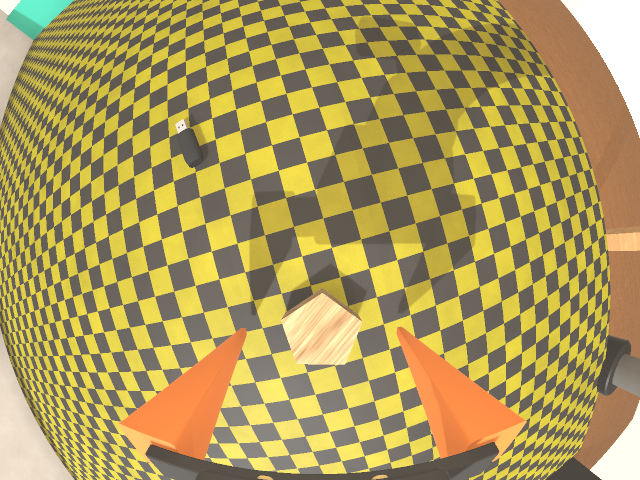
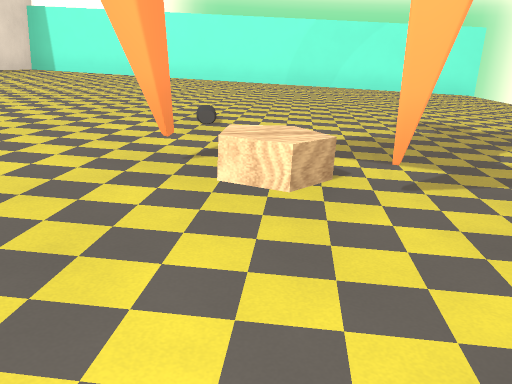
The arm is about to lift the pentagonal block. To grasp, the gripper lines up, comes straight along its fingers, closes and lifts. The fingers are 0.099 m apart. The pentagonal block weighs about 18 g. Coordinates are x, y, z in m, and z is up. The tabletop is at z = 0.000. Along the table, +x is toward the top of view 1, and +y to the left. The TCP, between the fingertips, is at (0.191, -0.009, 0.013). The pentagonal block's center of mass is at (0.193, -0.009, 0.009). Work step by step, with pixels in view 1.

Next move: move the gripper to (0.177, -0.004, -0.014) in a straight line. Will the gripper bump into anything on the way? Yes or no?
Path of the gripper's tip: (321, 333) to (315, 338)
Height above the table: 0.013 m to -0.014 m
After 0.015 m, a finger hits the table at (390, 336).
Answer: Yes
